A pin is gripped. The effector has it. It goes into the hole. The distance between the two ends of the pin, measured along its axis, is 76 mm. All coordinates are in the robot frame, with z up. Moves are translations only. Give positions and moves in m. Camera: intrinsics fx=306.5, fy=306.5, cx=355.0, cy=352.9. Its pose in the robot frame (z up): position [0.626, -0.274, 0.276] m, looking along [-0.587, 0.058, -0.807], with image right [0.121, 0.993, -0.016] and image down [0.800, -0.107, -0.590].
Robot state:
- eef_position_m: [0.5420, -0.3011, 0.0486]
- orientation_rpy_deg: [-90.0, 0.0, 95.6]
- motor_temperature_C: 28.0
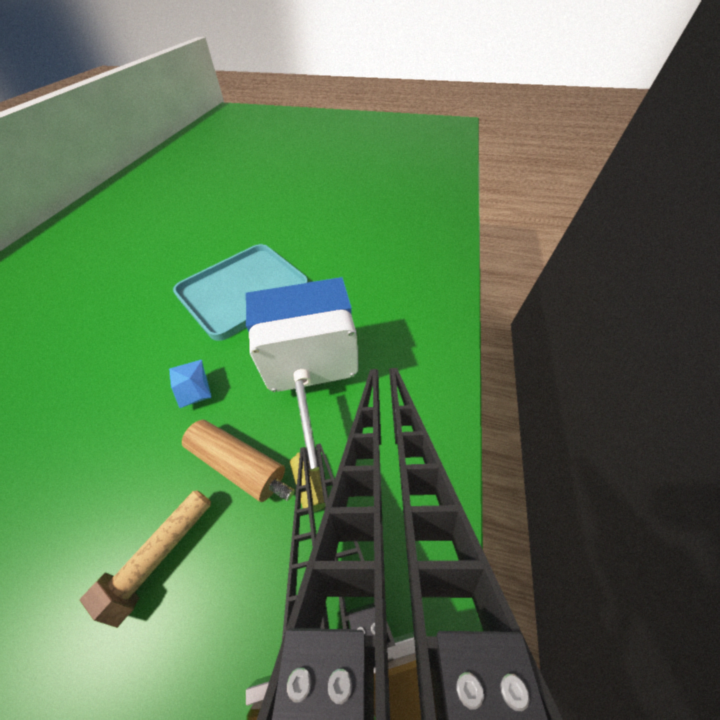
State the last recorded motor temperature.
28.0 C
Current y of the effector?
-0.3011
